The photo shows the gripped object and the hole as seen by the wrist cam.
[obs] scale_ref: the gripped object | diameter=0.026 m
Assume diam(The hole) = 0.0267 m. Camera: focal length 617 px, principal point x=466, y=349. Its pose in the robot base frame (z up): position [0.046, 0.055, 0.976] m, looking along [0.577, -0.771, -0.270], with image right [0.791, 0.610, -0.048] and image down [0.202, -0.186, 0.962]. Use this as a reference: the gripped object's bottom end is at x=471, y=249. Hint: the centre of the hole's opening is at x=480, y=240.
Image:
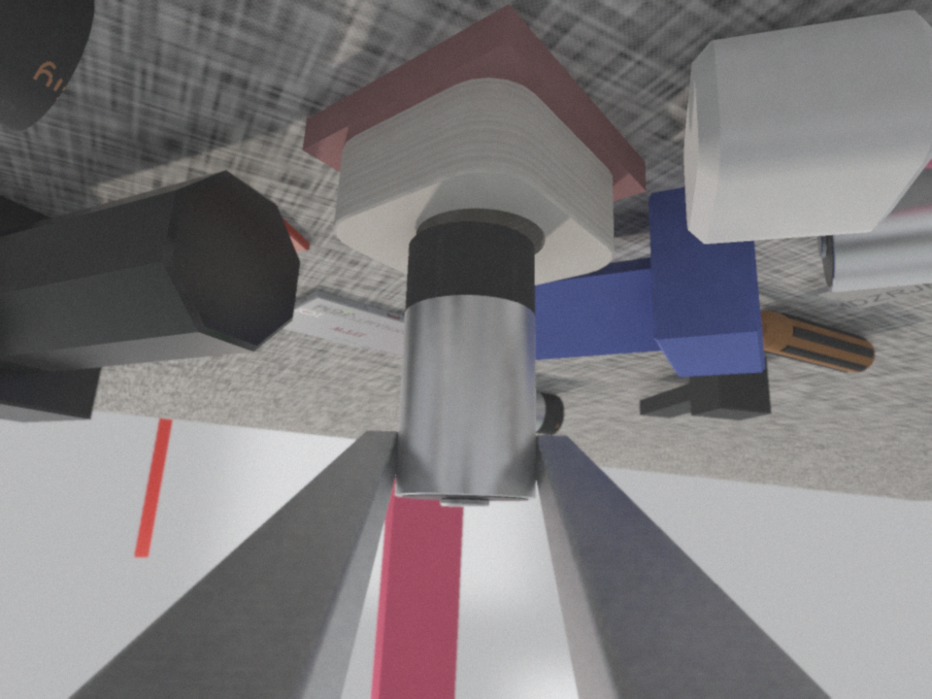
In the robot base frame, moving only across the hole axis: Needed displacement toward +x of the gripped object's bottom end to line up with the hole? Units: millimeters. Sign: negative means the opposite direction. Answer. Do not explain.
1.0
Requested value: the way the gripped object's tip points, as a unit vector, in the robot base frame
[-0.02, -0.01, -1.00]
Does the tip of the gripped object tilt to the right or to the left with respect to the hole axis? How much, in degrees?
1 degree left
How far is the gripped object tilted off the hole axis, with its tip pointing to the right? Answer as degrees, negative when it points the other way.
-1
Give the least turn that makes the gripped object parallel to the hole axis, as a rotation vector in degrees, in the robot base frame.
[1, -1, 0]
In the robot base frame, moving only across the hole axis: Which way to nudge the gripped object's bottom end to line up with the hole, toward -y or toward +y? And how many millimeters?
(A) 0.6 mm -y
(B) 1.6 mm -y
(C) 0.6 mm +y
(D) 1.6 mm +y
D
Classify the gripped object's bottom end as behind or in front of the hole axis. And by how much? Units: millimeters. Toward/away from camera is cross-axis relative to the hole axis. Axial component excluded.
0.6 mm behind
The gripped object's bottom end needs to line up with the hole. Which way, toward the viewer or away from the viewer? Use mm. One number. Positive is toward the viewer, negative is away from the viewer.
0.6
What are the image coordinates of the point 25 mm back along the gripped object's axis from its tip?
x=468, y=367
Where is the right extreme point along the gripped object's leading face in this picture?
x=534, y=251
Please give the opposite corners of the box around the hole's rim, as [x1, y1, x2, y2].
[416, 208, 545, 266]
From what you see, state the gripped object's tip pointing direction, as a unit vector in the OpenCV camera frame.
[0.03, -0.96, 0.27]
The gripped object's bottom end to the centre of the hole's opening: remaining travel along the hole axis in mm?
1.9 mm
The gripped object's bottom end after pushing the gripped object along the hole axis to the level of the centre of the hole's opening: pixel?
x=472, y=241
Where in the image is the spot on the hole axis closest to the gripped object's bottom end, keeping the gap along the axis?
x=480, y=248
